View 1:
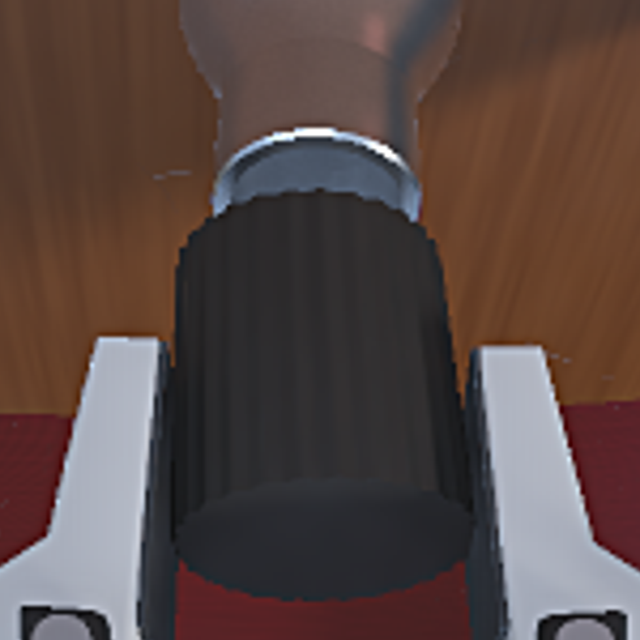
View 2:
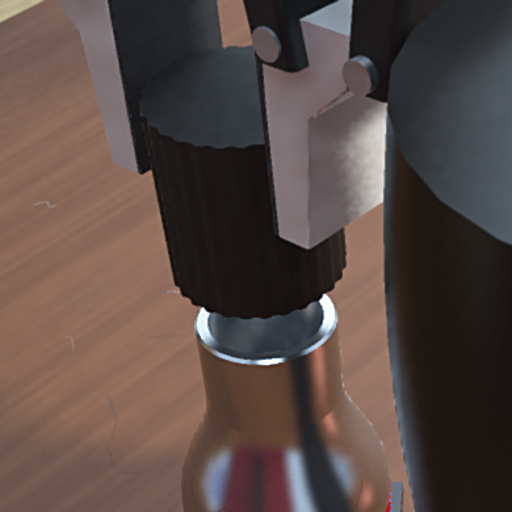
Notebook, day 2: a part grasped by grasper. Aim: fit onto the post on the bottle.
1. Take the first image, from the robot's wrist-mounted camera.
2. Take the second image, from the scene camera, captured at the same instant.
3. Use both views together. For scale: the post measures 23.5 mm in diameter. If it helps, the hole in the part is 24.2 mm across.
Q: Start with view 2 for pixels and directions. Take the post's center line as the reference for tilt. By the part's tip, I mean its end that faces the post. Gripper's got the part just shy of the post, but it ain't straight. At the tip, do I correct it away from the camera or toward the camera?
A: Toward
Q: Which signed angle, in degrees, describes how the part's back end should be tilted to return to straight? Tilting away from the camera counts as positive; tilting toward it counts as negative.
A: +4°
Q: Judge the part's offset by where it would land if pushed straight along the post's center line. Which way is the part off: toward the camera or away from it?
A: Away from the camera, 1 mm.
